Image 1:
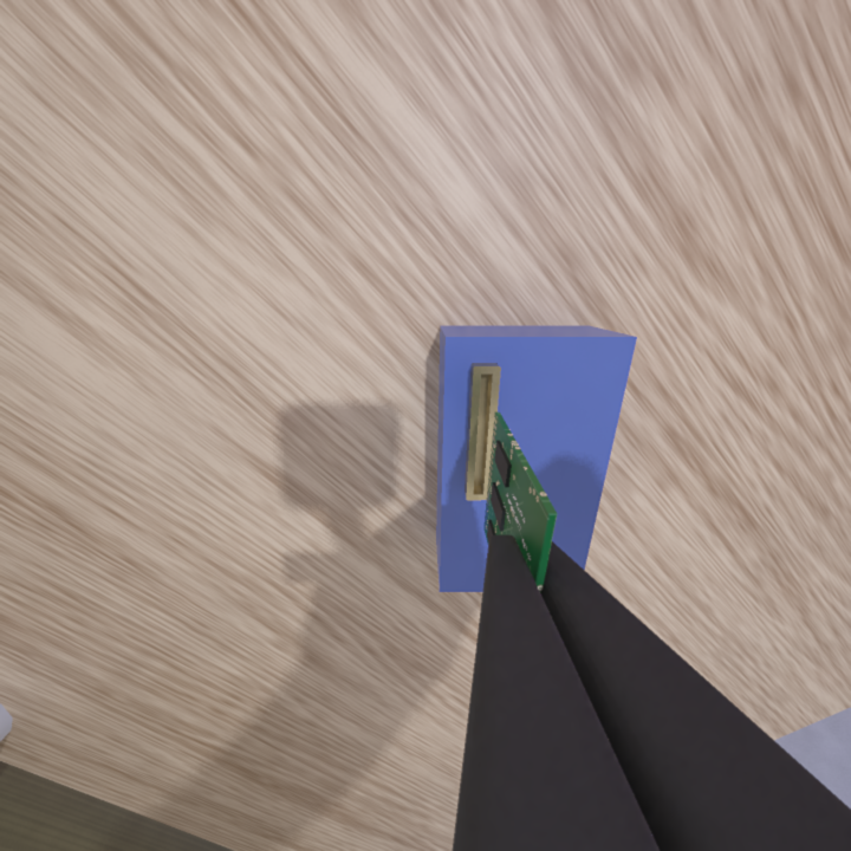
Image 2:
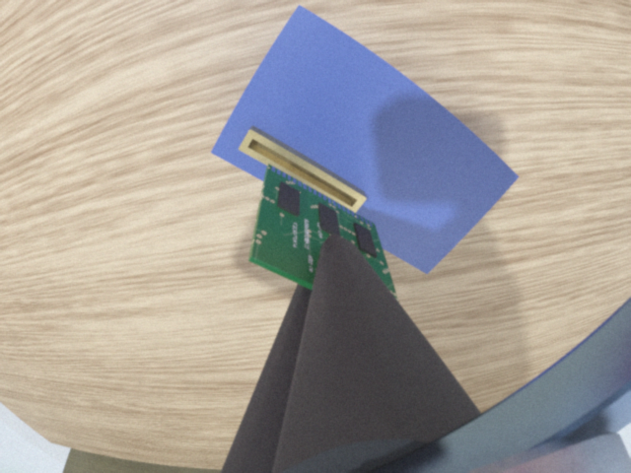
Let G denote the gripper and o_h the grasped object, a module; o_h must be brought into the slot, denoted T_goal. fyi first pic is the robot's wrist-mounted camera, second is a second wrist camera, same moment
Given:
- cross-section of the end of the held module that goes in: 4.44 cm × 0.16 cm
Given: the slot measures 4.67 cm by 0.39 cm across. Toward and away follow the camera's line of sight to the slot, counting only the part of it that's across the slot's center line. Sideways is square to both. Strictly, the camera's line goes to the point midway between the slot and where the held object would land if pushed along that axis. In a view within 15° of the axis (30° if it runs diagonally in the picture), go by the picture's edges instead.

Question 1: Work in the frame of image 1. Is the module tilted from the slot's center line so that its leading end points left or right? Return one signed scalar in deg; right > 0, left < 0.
1

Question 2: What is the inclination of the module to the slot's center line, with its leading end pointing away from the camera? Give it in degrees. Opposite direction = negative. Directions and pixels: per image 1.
-2

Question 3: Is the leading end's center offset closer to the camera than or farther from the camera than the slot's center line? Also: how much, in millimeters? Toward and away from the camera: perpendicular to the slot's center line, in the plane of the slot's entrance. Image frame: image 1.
7.2 mm farther

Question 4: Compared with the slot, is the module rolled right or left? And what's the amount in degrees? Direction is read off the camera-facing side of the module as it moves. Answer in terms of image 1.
0 degrees
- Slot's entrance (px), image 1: [482, 438]
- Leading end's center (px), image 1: [491, 474]
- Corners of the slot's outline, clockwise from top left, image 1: [481, 374], [492, 374], [483, 494], [473, 494]
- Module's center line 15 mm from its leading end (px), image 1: [500, 501]
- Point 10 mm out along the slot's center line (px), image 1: [487, 450]
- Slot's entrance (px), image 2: [304, 173]
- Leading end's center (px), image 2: [323, 196]
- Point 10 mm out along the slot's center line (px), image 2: [303, 185]
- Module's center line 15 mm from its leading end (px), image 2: [326, 219]
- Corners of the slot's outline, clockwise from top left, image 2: [252, 138], [357, 200], [351, 207], [247, 147]
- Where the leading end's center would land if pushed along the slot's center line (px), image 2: [322, 180]
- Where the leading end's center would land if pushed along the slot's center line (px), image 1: [484, 456]
